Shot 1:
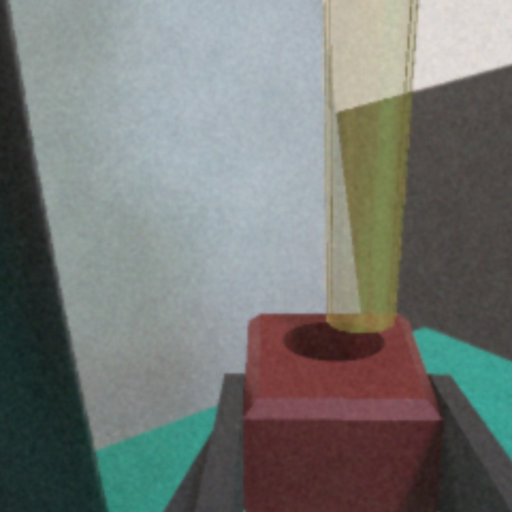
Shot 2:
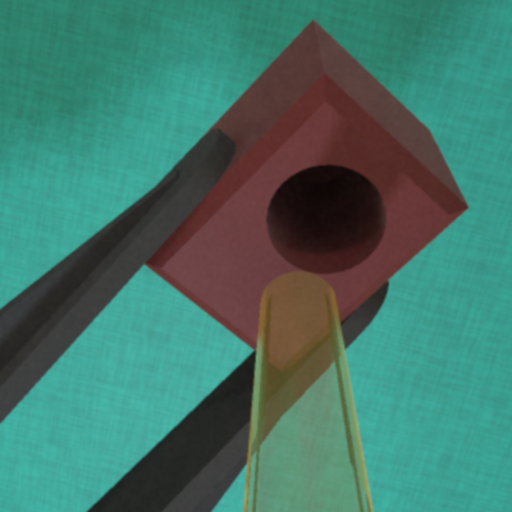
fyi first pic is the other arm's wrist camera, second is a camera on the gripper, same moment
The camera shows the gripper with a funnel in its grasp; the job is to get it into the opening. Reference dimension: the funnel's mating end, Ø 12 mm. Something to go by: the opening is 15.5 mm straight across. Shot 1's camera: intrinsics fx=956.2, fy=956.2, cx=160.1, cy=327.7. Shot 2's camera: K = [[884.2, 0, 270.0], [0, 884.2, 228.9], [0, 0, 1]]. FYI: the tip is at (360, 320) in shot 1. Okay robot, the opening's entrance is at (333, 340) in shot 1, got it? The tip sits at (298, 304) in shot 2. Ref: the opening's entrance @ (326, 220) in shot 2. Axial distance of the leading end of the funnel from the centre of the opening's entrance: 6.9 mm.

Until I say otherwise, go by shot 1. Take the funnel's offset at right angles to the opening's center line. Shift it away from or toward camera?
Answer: Away

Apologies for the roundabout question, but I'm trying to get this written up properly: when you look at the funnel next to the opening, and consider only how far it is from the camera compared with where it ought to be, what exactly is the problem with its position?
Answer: It's too close to the camera

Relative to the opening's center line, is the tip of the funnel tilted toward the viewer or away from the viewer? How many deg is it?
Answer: 0 degrees
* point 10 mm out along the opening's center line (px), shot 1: (334, 279)
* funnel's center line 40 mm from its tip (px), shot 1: (369, 26)
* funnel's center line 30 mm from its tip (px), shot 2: (305, 462)
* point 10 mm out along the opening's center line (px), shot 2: (331, 255)
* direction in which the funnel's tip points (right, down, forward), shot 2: [0.01, -0.42, 0.91]
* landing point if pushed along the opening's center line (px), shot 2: (297, 278)
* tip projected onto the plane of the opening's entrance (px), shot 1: (358, 364)

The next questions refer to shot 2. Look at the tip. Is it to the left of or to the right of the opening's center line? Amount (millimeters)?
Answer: left, 4.5 mm
